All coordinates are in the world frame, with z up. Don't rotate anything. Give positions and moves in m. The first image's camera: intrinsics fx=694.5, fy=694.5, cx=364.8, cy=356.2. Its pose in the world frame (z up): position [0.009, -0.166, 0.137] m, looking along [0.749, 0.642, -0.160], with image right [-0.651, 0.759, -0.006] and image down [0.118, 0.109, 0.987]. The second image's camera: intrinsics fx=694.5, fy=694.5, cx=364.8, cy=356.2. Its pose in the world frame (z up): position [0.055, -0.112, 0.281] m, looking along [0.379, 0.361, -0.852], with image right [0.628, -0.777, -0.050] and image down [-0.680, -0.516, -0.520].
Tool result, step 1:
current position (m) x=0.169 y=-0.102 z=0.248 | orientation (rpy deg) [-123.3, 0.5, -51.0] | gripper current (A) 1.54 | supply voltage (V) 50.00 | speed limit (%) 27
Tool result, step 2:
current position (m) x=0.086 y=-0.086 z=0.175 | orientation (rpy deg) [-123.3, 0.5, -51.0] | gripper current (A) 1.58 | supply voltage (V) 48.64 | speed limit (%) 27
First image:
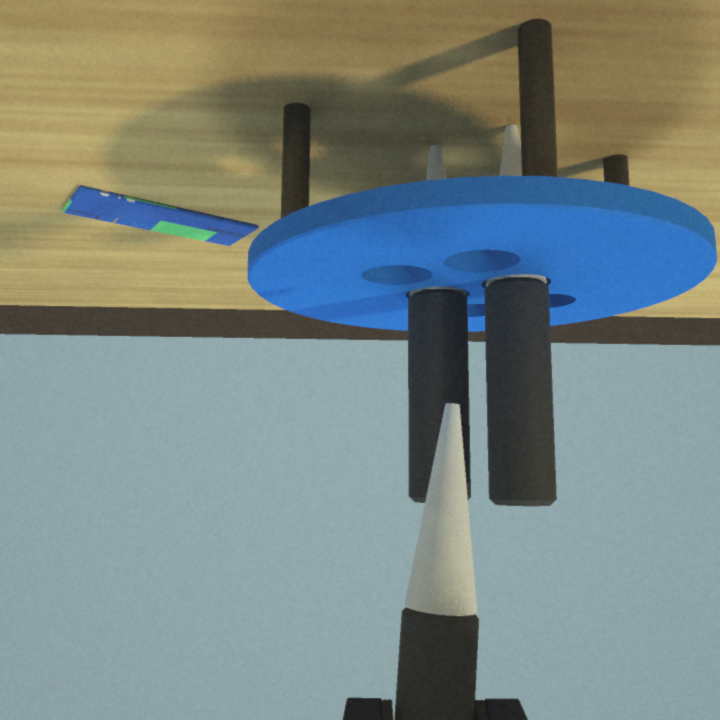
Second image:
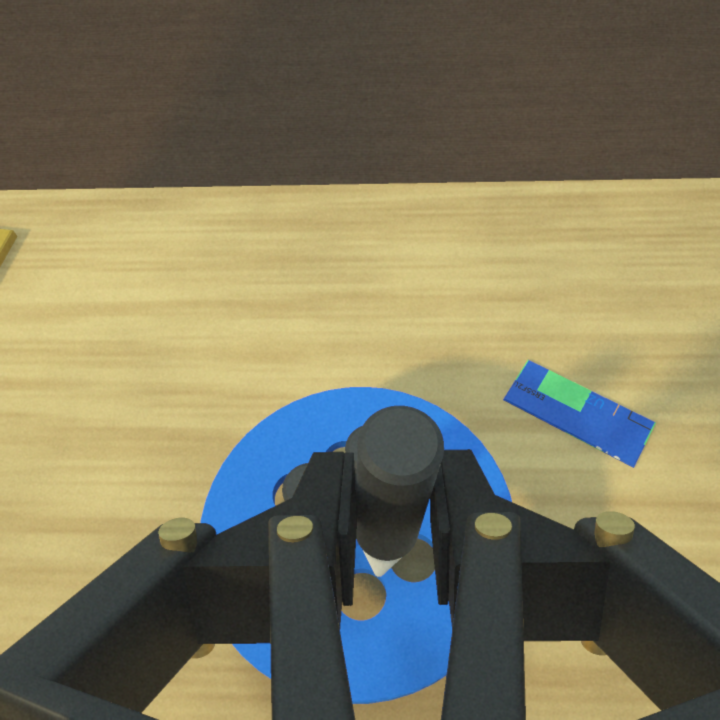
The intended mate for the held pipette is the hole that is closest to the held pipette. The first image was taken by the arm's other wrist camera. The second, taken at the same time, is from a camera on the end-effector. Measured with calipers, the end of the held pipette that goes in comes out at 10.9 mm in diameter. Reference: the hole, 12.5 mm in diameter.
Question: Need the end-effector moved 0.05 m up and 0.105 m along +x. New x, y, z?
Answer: x=0.191 y=-0.086 z=0.225
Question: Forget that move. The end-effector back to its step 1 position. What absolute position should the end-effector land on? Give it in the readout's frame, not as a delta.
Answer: x=0.169 y=-0.102 z=0.248
